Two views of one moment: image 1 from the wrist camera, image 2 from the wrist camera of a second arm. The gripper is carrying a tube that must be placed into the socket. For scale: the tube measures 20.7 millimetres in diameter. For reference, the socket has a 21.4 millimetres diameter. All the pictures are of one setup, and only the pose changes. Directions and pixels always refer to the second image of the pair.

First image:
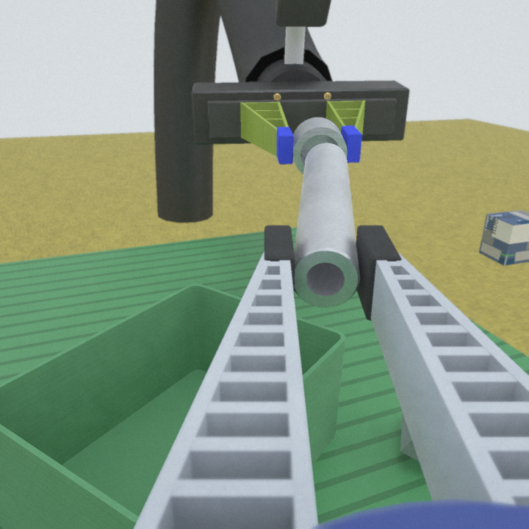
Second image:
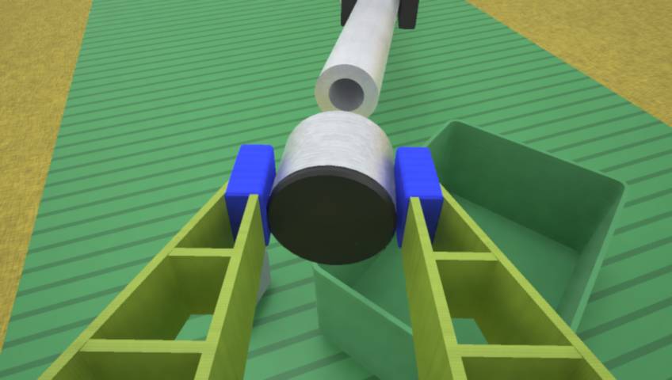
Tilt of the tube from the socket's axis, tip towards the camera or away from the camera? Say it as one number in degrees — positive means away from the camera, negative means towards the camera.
1

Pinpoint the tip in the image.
(346, 95)

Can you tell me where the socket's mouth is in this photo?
(338, 159)

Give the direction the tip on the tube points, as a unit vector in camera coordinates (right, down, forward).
[-0.18, 0.63, -0.76]

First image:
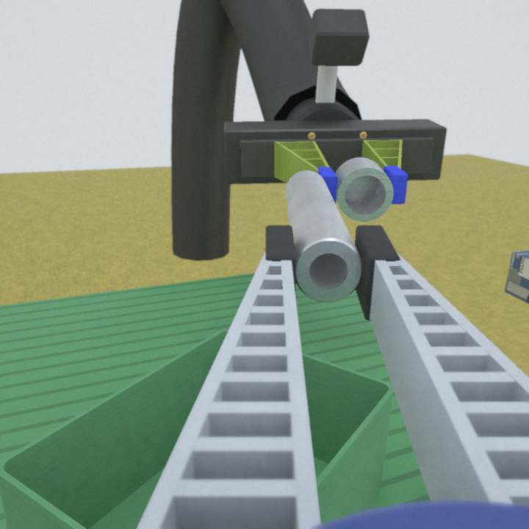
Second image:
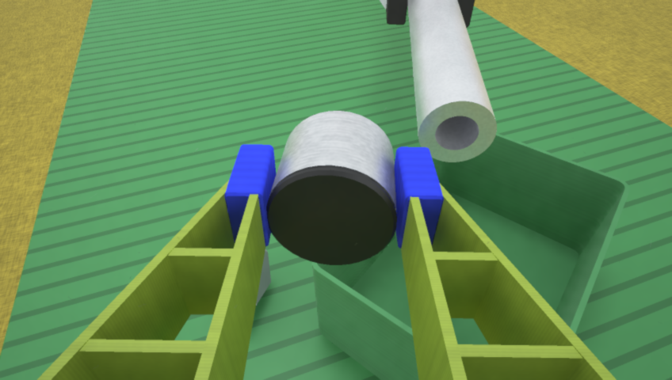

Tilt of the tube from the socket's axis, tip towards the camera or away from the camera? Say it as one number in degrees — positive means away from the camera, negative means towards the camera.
5

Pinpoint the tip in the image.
(456, 133)

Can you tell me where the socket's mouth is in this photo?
(338, 159)

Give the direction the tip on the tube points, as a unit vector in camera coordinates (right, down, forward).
[-0.10, 0.70, -0.71]

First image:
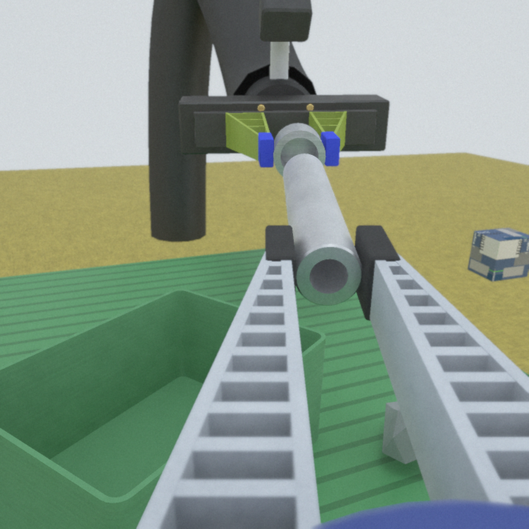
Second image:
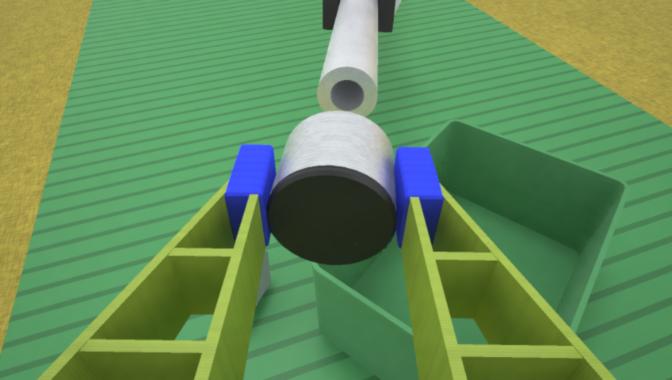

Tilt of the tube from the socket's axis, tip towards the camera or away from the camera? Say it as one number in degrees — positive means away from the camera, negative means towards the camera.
0

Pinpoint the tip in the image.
(347, 95)

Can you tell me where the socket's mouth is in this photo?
(338, 159)

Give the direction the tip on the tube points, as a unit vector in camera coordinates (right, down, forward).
[-0.08, 0.64, -0.77]

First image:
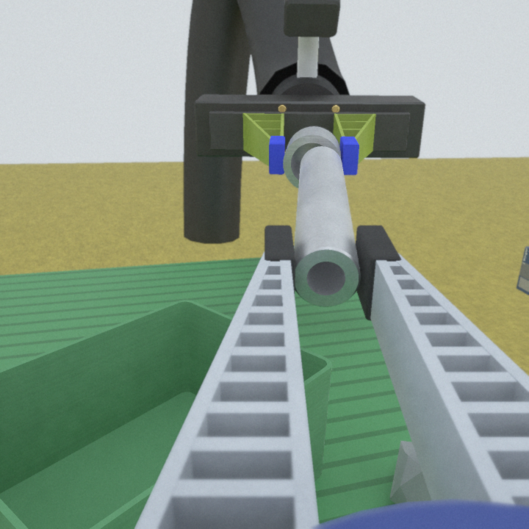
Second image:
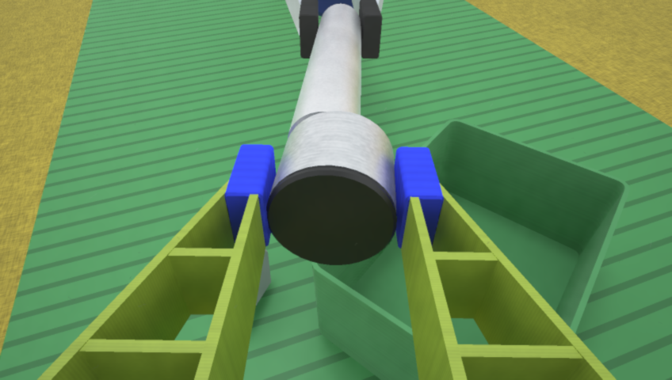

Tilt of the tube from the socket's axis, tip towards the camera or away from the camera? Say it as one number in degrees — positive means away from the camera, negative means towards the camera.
-2

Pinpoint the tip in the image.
(323, 144)

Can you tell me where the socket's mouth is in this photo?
(338, 159)

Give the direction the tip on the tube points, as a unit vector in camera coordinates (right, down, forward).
[-0.05, 0.61, -0.79]

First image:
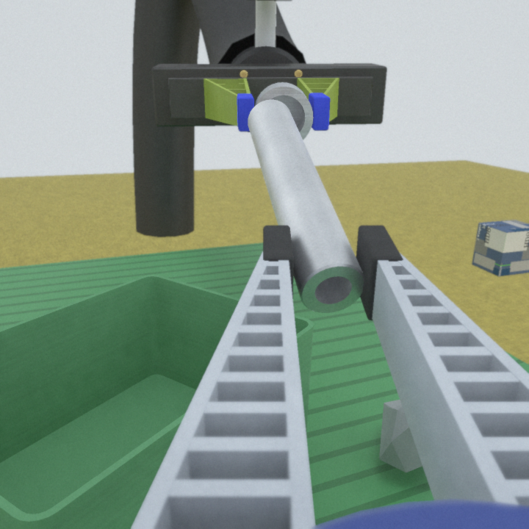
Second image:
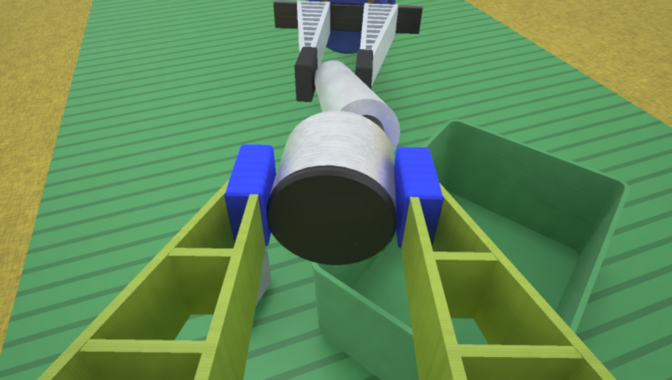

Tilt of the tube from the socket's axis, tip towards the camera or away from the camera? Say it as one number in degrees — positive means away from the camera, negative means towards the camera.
-18

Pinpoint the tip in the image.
(365, 134)

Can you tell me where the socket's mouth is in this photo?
(338, 159)

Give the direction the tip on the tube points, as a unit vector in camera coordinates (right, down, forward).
[0.09, 0.38, -0.92]

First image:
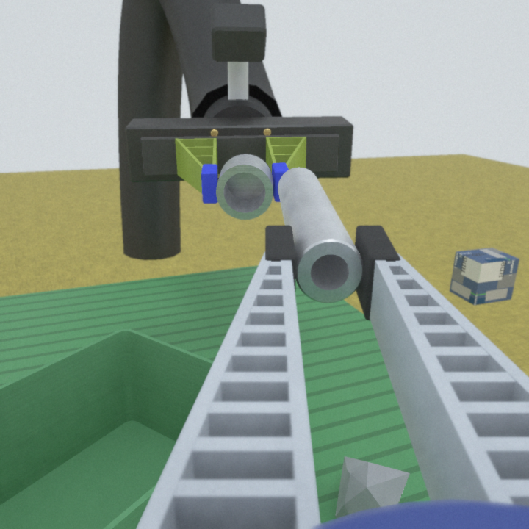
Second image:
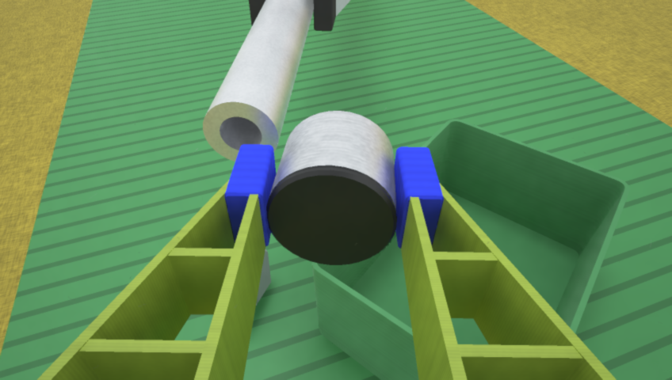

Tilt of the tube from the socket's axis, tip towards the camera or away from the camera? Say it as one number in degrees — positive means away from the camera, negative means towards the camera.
3

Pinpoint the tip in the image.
(240, 134)

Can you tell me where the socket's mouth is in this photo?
(338, 159)

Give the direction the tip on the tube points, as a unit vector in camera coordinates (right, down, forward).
[-0.06, 0.69, -0.72]
